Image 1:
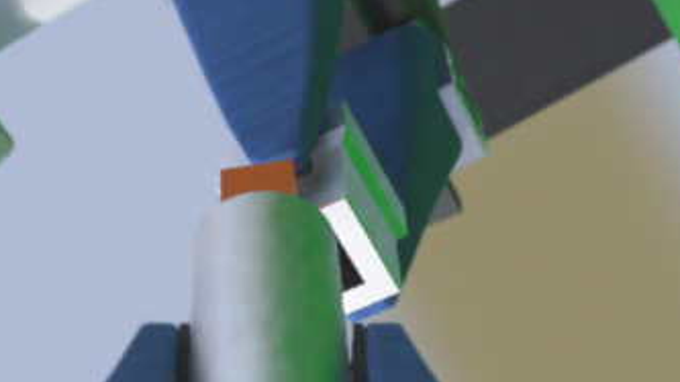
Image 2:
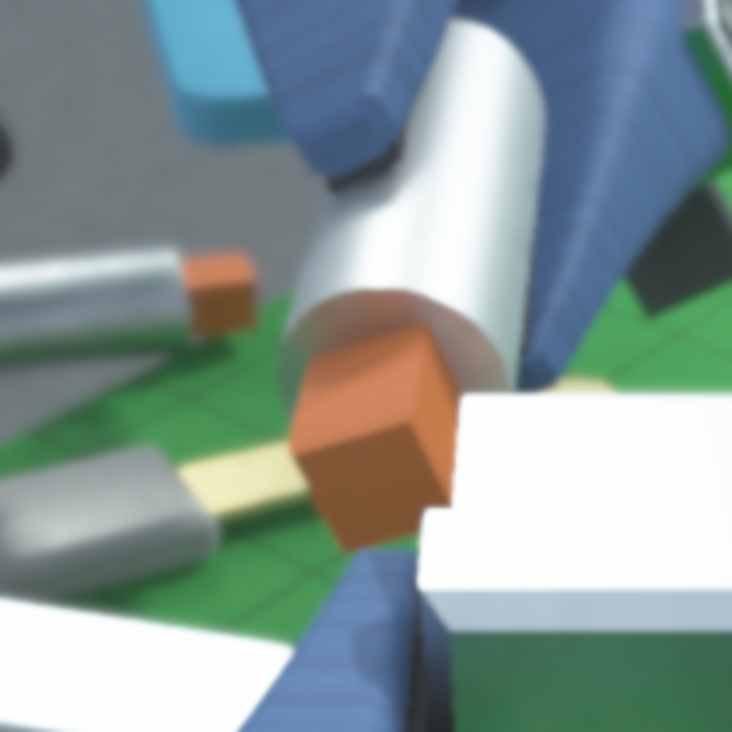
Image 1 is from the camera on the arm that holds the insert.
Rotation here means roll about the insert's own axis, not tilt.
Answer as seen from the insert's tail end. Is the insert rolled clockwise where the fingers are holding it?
No

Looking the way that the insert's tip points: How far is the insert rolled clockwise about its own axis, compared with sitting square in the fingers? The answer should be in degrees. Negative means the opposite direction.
-7.6

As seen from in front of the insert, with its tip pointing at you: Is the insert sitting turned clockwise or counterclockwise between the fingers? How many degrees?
Clockwise, 7.6°

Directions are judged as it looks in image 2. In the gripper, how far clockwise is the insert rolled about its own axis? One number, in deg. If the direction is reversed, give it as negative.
7.6

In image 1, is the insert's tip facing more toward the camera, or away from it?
Away
